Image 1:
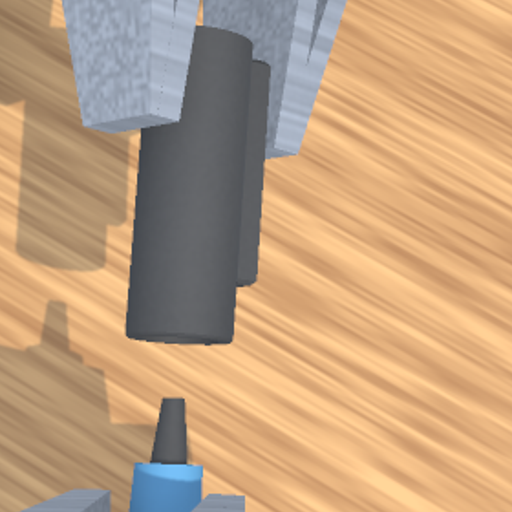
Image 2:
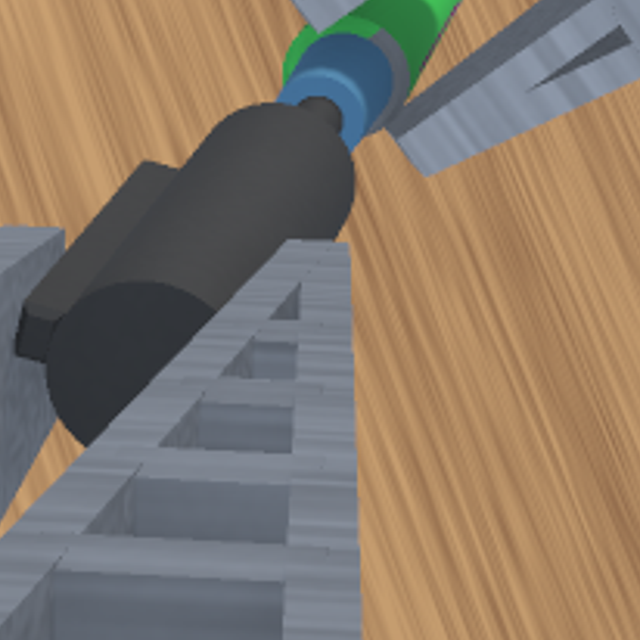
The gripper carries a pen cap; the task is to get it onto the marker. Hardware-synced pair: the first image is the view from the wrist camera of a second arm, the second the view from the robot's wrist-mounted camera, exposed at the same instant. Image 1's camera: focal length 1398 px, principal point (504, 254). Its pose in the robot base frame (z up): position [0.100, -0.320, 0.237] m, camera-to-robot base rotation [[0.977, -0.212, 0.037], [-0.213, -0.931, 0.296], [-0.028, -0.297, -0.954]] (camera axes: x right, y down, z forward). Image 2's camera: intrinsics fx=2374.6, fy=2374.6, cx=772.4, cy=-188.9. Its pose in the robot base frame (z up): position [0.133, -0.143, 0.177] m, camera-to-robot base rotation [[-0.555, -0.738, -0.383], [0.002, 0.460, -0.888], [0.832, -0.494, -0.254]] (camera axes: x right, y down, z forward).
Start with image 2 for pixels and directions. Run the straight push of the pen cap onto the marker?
Yes. It's lined up and straight, so guide it straight on.
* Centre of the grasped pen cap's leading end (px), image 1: (179, 340)
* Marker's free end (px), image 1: (173, 398)
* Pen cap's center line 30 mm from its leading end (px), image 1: (199, 67)
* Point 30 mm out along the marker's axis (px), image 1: (193, 121)
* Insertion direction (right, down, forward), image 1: [-0.04, 0.99, -0.15]
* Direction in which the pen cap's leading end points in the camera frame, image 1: [-0.04, 0.99, -0.15]
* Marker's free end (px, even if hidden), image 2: (298, 150)
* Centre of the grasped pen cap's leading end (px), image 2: (276, 178)
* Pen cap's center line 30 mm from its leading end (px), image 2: (160, 354)
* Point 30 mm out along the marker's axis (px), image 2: (191, 311)
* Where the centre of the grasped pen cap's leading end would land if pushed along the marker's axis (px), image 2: (295, 150)
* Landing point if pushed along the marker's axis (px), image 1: (174, 398)
